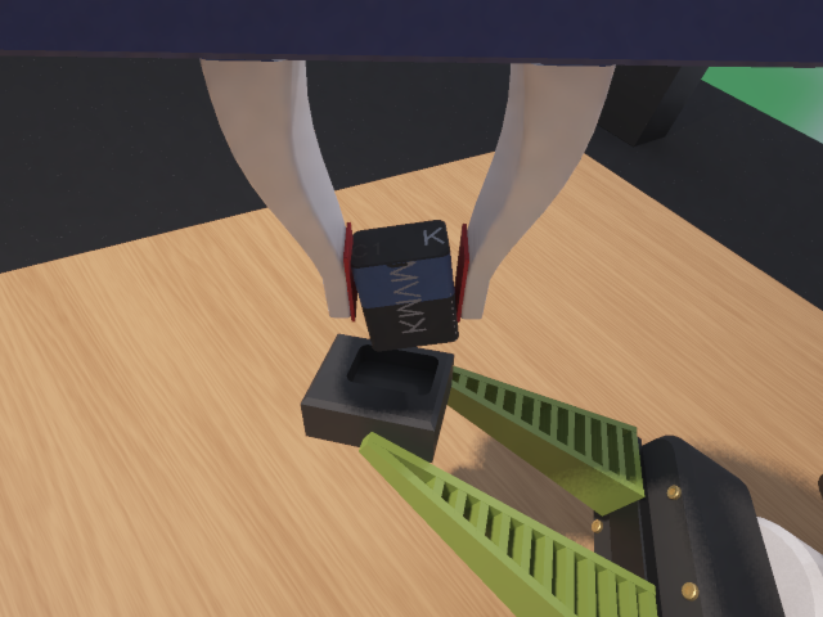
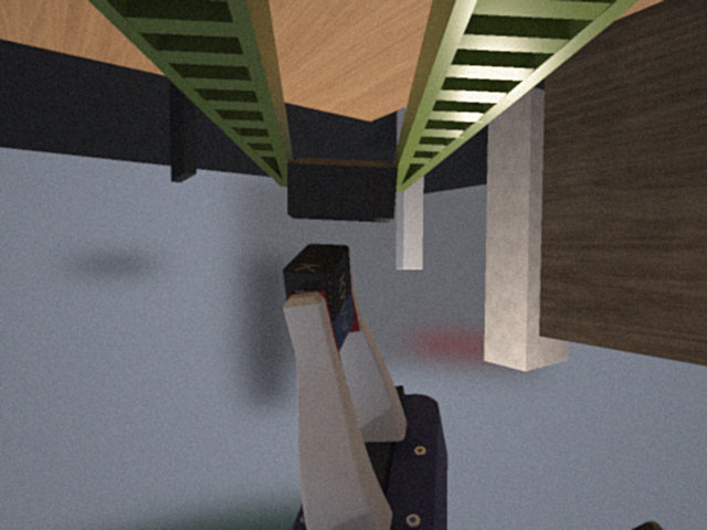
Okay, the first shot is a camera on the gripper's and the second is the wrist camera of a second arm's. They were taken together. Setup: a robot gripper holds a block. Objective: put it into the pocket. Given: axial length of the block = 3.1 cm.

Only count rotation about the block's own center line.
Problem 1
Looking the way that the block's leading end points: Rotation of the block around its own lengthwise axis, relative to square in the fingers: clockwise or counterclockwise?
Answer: Counterclockwise
